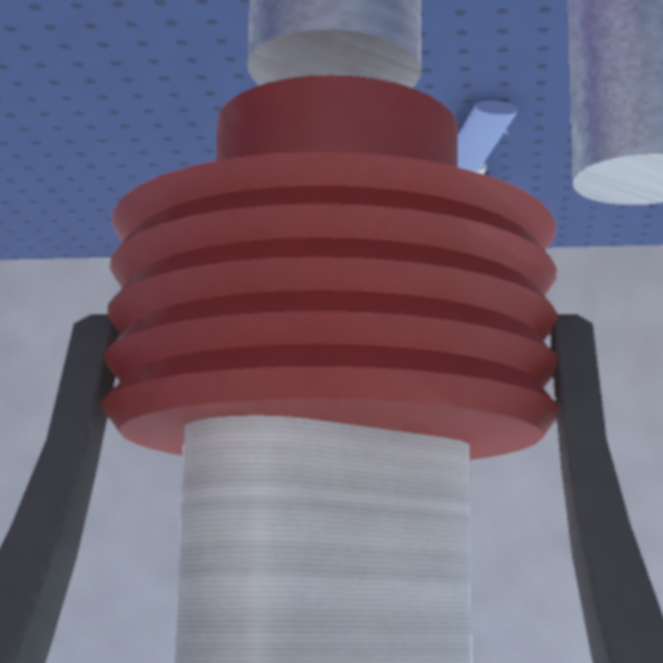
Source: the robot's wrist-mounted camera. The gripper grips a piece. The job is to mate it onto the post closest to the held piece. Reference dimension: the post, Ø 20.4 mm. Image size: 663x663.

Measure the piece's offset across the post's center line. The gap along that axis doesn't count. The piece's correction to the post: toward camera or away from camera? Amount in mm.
Toward camera, 2.7 mm.
